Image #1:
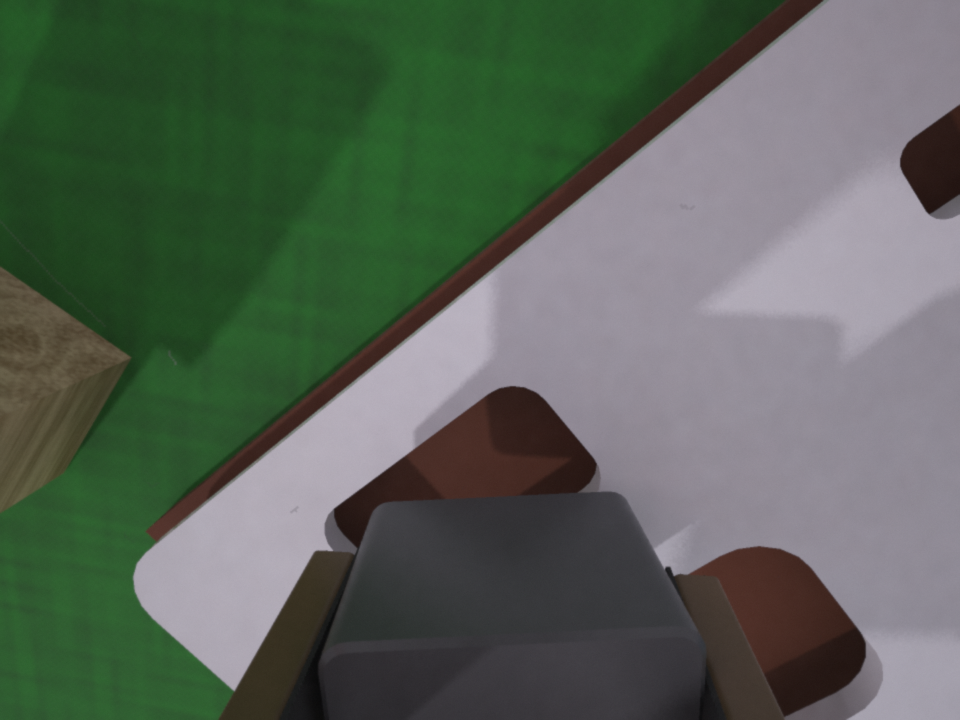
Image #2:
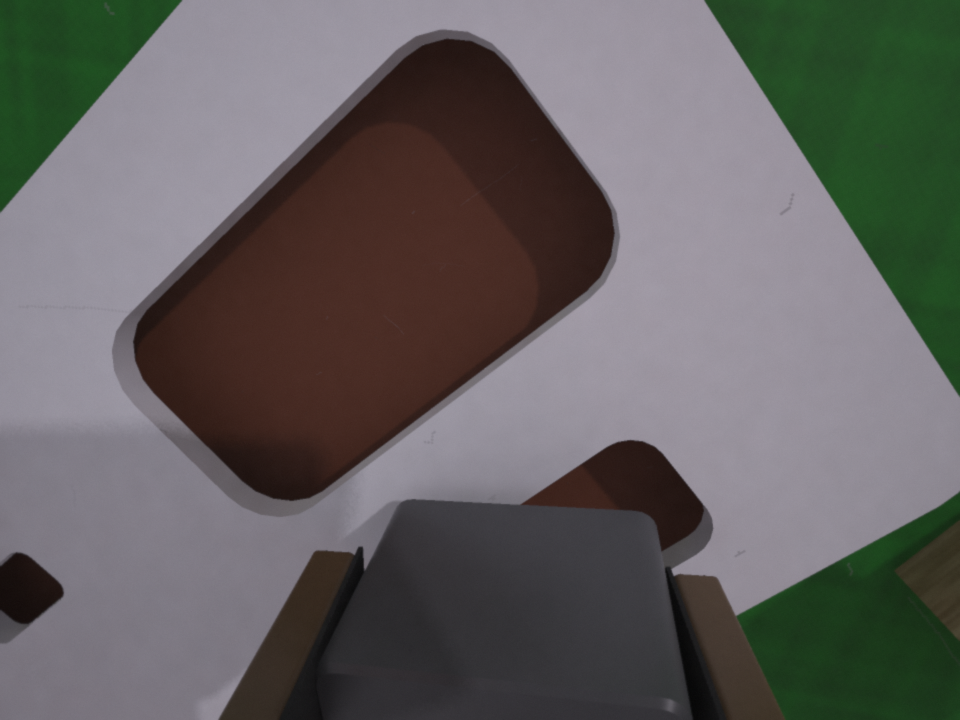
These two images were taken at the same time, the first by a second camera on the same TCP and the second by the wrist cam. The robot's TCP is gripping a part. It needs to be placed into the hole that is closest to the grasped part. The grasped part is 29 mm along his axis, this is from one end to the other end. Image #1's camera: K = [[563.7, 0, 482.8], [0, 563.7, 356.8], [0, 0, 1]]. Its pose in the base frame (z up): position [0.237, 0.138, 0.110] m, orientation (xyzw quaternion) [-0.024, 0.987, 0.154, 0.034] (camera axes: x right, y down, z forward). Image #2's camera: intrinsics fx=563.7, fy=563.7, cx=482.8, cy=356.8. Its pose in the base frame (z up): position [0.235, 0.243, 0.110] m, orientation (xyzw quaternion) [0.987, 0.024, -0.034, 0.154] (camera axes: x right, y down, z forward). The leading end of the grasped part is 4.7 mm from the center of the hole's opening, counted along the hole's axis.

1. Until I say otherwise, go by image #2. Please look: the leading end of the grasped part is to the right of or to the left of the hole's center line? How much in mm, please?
6.8 mm left
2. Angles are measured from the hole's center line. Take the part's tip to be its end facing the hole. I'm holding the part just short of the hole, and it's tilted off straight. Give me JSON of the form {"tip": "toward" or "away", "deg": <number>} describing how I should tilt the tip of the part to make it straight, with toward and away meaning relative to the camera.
{"tip": "away", "deg": 4}
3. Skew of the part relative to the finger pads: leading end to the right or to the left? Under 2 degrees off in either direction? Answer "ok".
Right
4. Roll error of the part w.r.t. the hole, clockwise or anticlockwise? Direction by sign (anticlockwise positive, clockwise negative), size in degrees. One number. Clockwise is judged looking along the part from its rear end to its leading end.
-37
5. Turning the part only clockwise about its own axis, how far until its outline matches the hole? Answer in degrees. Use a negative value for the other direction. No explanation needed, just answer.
-37
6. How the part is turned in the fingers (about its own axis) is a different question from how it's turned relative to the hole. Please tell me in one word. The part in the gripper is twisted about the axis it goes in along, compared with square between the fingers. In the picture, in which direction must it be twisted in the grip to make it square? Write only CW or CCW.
CW
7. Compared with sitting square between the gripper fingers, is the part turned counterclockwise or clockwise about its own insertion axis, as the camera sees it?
Counterclockwise
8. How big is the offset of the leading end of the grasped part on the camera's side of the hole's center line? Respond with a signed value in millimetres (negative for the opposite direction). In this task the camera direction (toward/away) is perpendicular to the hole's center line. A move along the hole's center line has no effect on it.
4.3
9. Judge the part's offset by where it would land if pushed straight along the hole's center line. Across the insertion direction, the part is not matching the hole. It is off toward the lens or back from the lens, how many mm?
Toward the lens, 4.3 mm.
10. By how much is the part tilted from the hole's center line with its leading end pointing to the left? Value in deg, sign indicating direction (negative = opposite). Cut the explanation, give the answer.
-5
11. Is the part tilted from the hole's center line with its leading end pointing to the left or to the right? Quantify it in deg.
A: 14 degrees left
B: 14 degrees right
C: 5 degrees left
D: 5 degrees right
D
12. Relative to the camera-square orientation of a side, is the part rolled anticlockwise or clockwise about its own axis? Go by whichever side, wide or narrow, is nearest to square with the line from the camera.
Anticlockwise
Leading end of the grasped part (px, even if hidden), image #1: [501, 548]
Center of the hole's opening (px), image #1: [457, 506]
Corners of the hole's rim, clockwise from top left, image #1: [309, 526], [520, 370], [616, 485], [404, 622]
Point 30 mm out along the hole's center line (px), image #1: [423, 666]
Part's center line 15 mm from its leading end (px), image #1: [507, 618]
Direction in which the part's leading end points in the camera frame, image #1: [-0.01, -0.23, 0.97]
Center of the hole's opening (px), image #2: [567, 555]
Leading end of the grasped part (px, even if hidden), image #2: [522, 551]
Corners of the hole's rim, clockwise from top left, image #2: [417, 573], [639, 424], [728, 535], [506, 665]
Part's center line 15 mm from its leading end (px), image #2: [510, 634]
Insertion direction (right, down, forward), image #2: [0.07, -0.30, 0.95]
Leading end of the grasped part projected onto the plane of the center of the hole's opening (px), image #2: [522, 532]
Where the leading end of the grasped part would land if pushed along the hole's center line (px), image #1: [502, 529]
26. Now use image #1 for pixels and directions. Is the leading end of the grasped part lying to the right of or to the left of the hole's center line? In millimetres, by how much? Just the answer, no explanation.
7.5 mm right
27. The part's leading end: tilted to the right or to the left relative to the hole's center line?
Left
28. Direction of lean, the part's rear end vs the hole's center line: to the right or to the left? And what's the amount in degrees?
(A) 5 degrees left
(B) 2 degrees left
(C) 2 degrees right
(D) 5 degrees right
D
